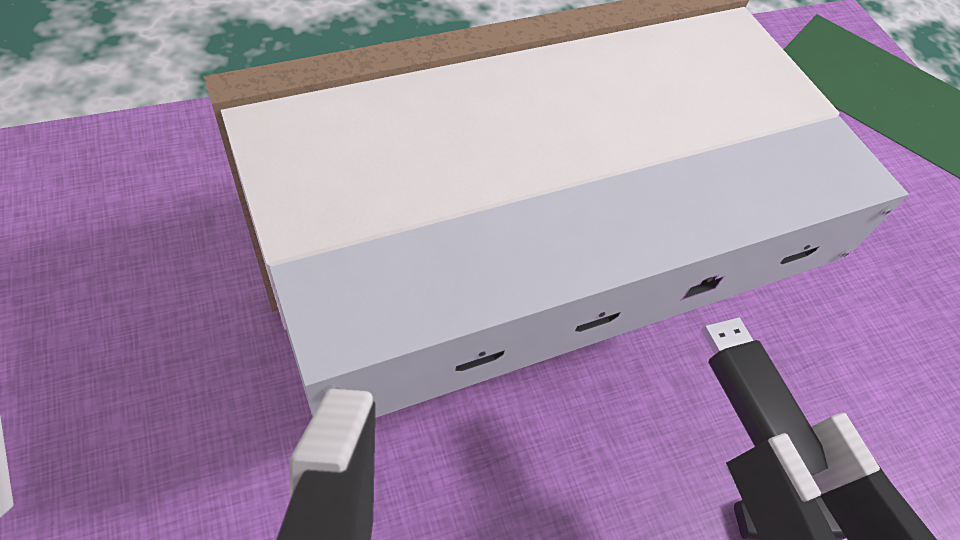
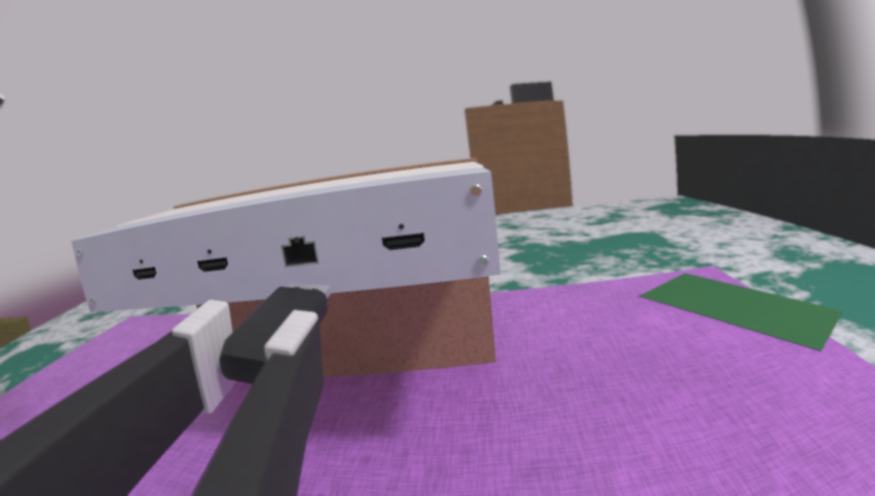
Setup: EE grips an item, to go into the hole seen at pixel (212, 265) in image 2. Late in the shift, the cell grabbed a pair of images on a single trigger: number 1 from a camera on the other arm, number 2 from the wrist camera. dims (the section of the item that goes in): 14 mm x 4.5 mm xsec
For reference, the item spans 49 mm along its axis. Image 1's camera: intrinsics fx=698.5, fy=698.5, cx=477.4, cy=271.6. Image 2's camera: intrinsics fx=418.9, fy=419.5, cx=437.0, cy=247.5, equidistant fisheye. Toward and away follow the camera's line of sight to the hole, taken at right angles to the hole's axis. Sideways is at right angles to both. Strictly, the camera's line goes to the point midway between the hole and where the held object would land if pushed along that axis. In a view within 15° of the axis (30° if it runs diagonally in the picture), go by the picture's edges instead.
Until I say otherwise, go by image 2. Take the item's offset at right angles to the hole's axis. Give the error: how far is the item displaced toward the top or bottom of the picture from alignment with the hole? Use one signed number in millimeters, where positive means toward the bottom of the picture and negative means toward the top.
+26.9 mm

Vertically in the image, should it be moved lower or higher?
Higher

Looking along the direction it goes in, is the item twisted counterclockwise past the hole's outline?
No.

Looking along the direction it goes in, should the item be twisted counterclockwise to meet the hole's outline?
Yes.

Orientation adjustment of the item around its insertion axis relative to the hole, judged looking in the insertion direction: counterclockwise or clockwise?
counterclockwise

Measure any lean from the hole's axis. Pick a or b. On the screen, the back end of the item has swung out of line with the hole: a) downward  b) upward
a

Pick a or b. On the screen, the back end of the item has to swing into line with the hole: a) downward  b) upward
b

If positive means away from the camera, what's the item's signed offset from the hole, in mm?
-32.8 mm

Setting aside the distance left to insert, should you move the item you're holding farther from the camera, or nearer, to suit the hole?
Farther

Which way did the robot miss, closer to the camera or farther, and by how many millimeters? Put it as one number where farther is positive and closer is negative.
-32.8 mm

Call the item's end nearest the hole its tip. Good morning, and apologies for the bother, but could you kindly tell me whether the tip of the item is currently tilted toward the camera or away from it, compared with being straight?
Toward

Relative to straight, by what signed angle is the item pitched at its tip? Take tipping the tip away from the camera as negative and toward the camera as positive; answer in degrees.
+3°

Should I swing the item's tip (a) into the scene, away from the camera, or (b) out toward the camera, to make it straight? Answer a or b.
a
